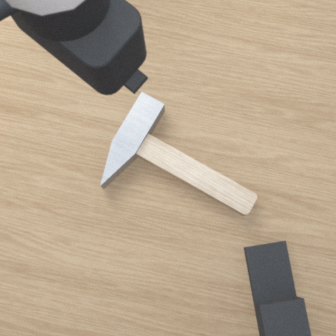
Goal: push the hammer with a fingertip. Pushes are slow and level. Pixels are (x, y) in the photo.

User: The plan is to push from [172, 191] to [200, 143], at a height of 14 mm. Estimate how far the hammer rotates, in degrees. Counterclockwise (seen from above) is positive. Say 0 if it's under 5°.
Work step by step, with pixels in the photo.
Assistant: In the photo, it goes mostly up.
The center of mass is at [137, 138].
The push's line passes right of the center of mass.
Pushing up, right of the center of mass, turns it counterclockwise.
Answer: 35
